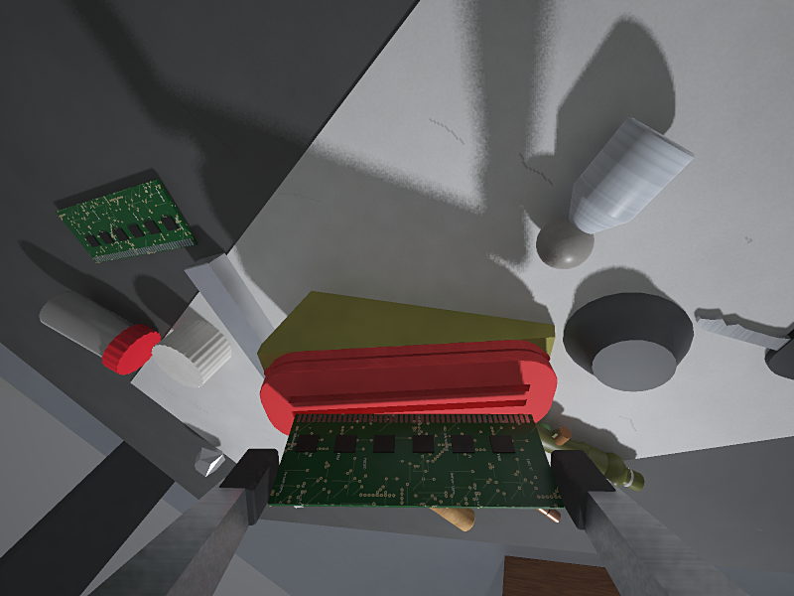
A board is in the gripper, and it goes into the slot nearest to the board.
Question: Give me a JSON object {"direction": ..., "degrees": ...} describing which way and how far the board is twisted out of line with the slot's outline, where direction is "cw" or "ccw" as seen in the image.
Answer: {"direction": "cw", "degrees": 2}

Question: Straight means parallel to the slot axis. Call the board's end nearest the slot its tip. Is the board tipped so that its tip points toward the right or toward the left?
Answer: Its tip points toward the right.

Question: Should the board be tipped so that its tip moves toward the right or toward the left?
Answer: Its tip should move toward the left.

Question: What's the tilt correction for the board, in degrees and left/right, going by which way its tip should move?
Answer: 2° left

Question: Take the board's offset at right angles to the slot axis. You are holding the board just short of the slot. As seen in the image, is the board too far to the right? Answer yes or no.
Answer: Yes

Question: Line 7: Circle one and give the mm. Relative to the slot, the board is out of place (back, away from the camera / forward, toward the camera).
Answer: Forward, toward the camera, 1.3 mm

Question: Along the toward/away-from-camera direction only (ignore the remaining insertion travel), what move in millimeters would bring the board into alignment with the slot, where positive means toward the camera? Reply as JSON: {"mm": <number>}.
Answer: {"mm": -1.3}
